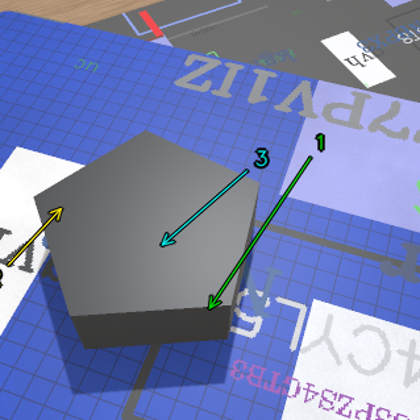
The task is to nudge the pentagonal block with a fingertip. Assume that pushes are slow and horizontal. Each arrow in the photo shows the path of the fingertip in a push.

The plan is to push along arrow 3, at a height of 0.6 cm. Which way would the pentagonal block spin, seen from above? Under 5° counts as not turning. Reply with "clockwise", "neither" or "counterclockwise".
neither
